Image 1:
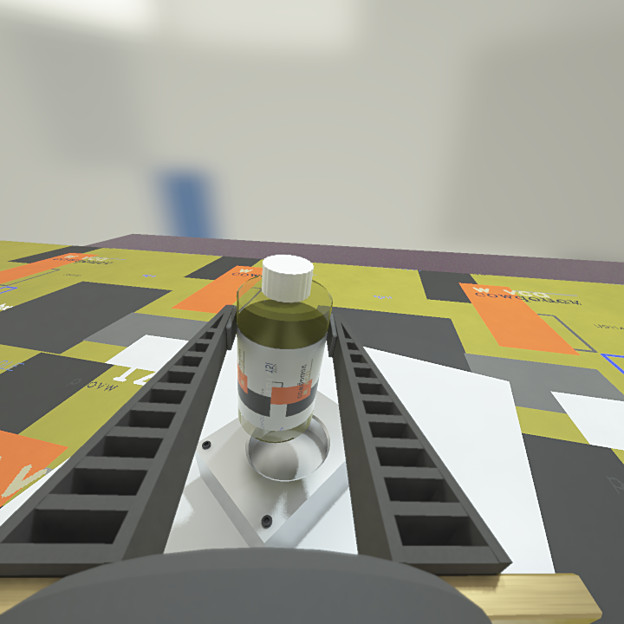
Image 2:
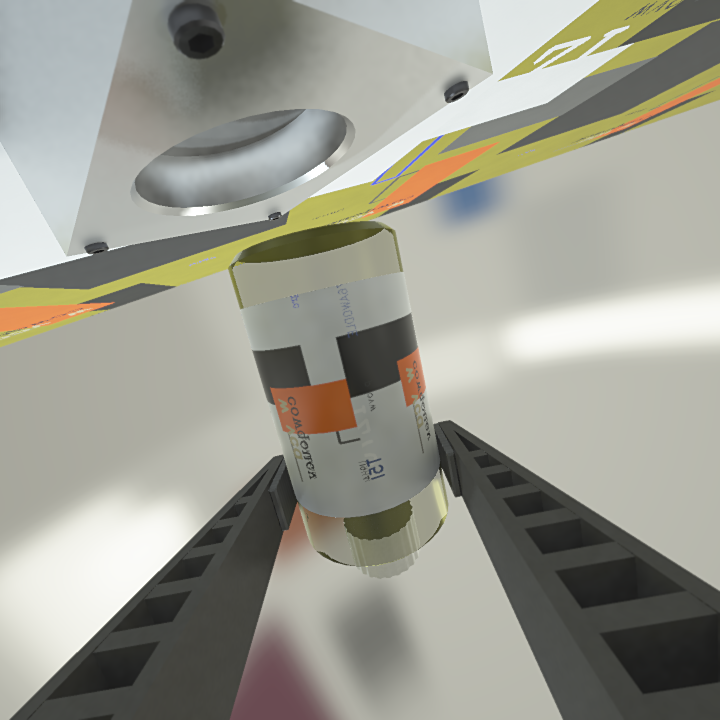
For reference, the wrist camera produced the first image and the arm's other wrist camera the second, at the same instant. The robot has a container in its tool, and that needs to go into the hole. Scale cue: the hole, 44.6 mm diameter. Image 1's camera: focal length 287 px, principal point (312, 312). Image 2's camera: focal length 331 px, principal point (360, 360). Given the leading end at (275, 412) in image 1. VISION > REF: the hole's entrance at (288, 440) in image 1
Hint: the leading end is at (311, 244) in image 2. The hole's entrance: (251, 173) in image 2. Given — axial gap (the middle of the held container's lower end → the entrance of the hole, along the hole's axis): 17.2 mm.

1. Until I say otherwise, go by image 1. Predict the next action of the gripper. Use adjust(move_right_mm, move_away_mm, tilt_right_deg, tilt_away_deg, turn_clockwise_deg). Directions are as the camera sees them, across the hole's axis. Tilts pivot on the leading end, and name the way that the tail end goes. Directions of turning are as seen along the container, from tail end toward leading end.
adjust(5.9, -5.0, -6, 5, 0)
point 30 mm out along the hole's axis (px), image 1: (286, 399)
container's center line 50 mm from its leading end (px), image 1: (282, 338)
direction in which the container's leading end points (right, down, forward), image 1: [-0.12, 0.85, 0.51]
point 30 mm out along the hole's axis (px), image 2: (304, 306)
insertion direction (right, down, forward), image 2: [-0.33, -0.90, -0.27]
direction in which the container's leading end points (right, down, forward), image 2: [-0.22, -0.95, -0.20]
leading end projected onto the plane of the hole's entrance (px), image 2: (283, 168)
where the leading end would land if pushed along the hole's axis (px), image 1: (277, 434)
